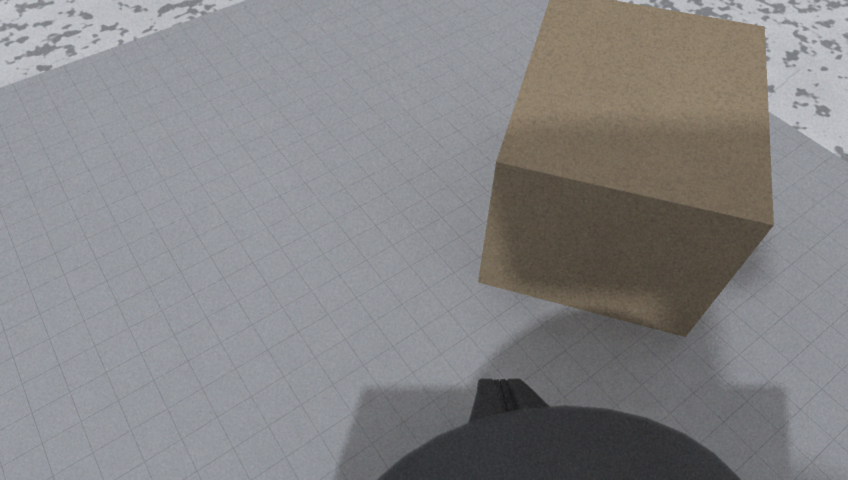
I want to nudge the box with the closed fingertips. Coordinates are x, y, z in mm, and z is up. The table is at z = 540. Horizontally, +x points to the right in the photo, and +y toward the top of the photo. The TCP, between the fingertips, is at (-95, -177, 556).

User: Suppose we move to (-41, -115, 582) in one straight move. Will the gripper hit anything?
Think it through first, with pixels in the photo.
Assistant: Path of the gripper's tip: (499, 391) to (686, 141)
Height above the table: 16 mm to 42 mm
After 43 mm, a finger hits the box at (619, 247).
Answer: Yes
